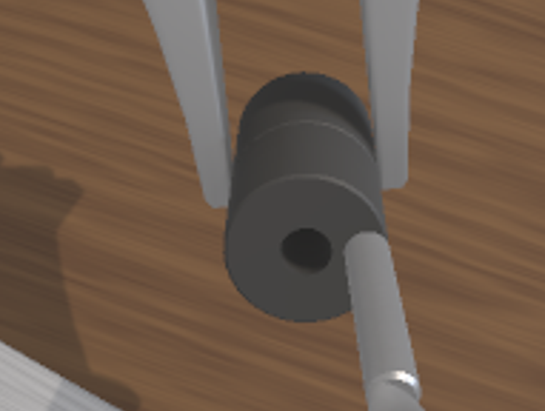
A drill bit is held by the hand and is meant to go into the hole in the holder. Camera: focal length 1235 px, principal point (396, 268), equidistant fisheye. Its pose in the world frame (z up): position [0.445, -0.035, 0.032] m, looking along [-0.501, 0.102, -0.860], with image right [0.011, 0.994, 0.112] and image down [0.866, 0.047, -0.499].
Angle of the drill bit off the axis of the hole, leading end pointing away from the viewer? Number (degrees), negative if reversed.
-2

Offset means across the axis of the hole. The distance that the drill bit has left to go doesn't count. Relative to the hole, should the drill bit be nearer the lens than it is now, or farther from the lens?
Farther

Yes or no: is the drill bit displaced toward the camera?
Yes

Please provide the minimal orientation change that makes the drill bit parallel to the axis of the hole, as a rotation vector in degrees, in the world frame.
[1, -1, -2]

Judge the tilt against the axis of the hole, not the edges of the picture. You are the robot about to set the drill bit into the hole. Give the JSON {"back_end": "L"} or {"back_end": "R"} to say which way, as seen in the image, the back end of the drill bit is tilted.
{"back_end": "R"}

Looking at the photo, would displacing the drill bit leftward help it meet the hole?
Yes

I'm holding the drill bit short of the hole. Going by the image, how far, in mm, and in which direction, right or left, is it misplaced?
7 mm, right

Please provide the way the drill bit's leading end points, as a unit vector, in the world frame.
[-0.85, -0.04, -0.53]

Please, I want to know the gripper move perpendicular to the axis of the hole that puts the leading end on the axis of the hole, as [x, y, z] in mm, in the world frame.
[2.1, -6.5, -3.1]
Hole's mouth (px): (306, 251)
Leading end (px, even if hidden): (366, 250)
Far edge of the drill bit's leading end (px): (367, 266)
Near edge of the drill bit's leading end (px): (365, 234)
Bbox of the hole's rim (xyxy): [280, 228, 331, 274]
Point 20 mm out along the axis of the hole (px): (307, 337)
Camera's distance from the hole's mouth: 14.5 cm
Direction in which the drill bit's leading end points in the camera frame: [-0.11, -0.47, 0.87]
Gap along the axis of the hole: 7 mm
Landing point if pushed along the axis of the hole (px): (363, 225)
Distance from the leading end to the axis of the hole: 8 mm
